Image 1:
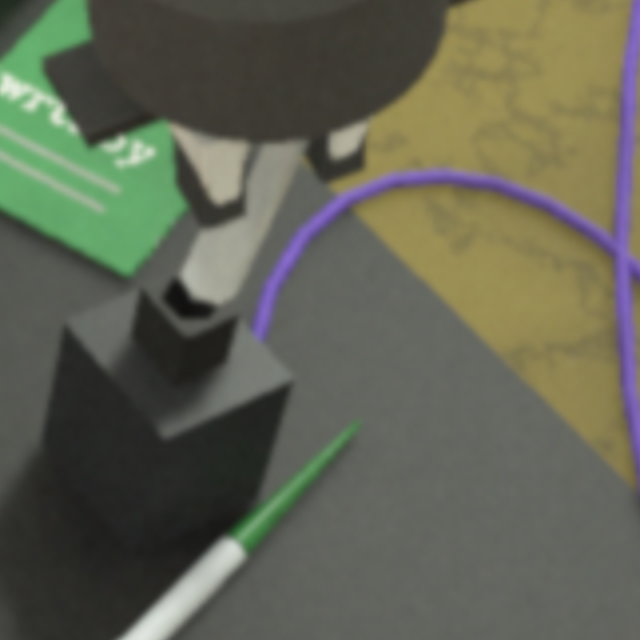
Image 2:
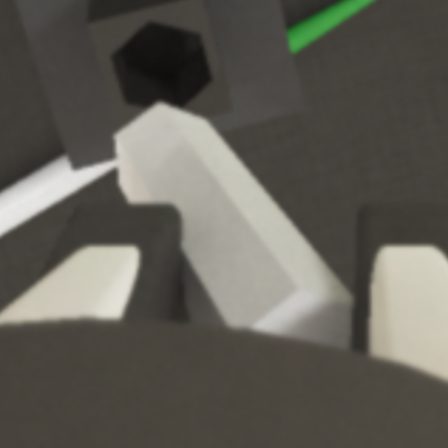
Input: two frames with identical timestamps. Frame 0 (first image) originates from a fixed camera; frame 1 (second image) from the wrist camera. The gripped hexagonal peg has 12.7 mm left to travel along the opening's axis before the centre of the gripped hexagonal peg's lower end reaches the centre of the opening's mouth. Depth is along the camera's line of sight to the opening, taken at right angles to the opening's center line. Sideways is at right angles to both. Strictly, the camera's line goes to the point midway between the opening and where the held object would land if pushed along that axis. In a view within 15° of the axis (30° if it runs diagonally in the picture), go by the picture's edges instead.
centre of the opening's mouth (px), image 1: (190, 299)
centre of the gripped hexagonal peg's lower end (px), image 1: (208, 284)
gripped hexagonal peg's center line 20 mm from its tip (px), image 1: (238, 219)
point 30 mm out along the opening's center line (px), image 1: (211, 212)
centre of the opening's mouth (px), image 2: (162, 68)
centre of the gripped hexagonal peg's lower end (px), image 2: (163, 151)
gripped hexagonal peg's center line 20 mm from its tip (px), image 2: (207, 217)
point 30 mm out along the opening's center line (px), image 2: (172, 165)
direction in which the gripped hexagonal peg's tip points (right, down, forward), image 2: [-0.41, -0.27, 0.87]
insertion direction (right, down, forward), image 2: [-0.22, -0.32, 0.92]
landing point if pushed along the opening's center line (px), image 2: (159, 112)
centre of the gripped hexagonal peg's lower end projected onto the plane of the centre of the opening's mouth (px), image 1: (199, 320)
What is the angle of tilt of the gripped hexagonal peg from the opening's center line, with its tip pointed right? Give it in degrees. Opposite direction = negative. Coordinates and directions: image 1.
-8
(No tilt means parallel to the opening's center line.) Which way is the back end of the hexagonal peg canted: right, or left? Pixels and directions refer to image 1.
It's canted right.
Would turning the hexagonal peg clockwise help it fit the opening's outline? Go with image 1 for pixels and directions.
No.
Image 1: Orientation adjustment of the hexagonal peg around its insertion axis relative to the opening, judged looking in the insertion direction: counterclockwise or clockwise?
counterclockwise
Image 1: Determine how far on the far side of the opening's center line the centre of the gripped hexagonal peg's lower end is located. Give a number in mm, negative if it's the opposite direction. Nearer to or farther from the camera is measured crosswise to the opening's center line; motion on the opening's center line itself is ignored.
-5
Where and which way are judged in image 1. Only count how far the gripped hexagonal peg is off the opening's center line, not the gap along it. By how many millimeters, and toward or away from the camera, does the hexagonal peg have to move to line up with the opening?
5 mm away from the camera.
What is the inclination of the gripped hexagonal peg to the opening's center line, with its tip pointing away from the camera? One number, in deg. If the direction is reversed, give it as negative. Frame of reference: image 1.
-9
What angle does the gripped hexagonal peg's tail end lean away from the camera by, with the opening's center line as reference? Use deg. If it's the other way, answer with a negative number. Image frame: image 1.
9
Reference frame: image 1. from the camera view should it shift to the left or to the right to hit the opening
to the left
